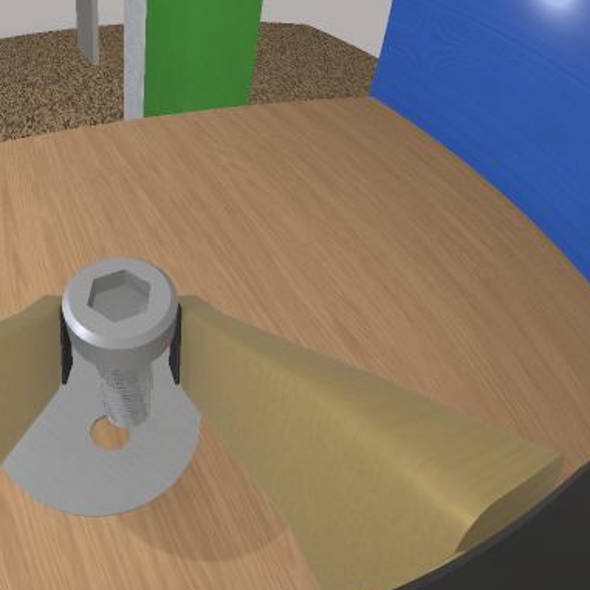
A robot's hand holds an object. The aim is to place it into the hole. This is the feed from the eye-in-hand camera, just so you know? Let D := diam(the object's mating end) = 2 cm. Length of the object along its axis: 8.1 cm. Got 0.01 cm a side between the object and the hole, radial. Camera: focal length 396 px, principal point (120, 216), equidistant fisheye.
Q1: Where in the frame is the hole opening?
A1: (110, 432)

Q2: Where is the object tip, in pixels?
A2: (127, 407)

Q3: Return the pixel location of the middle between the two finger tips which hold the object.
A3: (120, 331)

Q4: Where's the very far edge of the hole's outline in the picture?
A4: (110, 414)

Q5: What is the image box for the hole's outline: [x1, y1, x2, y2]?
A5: [90, 414, 130, 450]

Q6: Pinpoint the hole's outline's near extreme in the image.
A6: (110, 450)

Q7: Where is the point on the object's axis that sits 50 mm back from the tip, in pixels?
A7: (123, 352)

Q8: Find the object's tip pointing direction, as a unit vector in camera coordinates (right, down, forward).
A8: [0.04, 0.76, 0.65]

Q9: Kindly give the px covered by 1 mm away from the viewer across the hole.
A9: 1.8

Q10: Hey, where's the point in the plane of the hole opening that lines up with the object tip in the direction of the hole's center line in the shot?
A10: (126, 433)

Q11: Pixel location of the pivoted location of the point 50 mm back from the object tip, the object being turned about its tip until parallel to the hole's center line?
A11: (129, 352)

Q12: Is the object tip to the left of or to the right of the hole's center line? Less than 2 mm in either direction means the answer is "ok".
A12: Right

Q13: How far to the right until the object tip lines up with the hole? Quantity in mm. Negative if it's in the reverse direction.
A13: -8.2

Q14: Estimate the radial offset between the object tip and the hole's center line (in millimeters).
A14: 8.2 mm
